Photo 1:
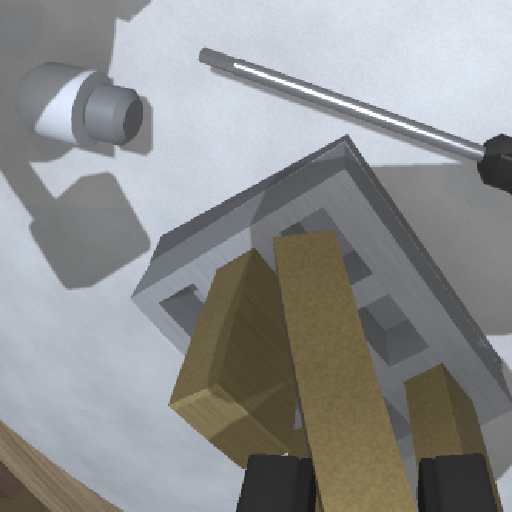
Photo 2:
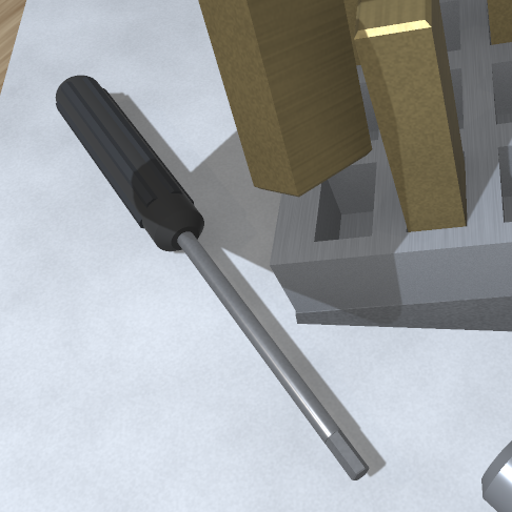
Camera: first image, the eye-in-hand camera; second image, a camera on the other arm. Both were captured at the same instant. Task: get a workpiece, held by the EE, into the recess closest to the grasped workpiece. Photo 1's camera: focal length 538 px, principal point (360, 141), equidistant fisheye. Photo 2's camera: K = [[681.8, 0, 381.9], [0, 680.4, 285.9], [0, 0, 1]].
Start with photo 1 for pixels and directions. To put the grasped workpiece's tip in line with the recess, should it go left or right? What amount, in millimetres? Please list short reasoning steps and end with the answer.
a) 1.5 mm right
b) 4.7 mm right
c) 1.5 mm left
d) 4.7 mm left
Tip at (305, 266), recess at (326, 254)
Gap along the axis ≈ 18.7 mm
Pushed straight in, it lands at (309, 225)
Its miss has a component of 19.2 px left
Scale that way ≈ 4.09 px/mm
Offset = 19.2 / 4.09 = 4.7 mm
Answer: b
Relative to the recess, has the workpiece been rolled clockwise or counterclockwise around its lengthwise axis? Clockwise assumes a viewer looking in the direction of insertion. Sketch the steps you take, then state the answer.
Across its tip, its midline runs from (280, 269) to (329, 262)
Matched to the recess, that would run from (284, 277) to (326, 254)
So it's rolled about 32° clockwise
Answer: clockwise
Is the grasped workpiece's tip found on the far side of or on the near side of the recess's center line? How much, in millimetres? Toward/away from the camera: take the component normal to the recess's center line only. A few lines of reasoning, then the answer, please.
Photo 1: tip at (305, 266), recess at (326, 254)
Photo 2: tip at (315, 171), recess at (346, 200)
Let g be the gap along the axis, d the offset away from photo 1's camera, and s the offset to the right in photo 1
s ≈ -4.7 mm
In photo 1 it looks 2.8 mm out along the axis: 0.5 g + 0.86 d + 0.03 s = 2.8
In photo 2 it looks -3.8 mm across the axis (right is positive): 0.84 d - 0.54 s = -3.8
Solving: g = 18.9 mm, d = -7.5 mm
Answer: 7.5 mm to the near side
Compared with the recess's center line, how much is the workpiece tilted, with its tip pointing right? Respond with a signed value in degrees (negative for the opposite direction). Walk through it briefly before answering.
Tip at (305, 266)
50 mm back along its center line: (358, 495)
If it were straight, that would be at (286, 454)
The difference has a component of 77.8 px right
At about 6.89 px/mm, that's 77.8 / 6.89 = 11.3 mm
Its rear end leans asin(11.3 / 50) = 13° that way, so its tip points left
Answer: -13
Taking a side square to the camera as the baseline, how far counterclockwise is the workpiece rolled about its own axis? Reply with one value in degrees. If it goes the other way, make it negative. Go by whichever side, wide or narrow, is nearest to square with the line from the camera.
-6
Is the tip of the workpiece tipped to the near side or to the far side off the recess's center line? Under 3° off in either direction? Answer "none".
near side
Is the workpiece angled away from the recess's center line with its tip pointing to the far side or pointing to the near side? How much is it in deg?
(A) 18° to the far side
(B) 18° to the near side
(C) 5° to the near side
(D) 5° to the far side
B
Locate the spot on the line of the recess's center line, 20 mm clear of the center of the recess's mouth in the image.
(324, 300)
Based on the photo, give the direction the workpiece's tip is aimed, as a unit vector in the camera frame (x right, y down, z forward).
[-0.23, -0.59, 0.78]
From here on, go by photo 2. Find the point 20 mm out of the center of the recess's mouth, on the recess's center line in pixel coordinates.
(322, 135)
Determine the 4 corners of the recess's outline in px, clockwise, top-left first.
(323, 168), (376, 162), (371, 236), (314, 241)
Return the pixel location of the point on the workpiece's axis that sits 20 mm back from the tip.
(290, 71)
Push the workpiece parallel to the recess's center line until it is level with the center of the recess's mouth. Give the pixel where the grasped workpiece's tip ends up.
(339, 230)
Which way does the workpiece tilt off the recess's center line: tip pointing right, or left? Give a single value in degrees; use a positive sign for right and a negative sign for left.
-8
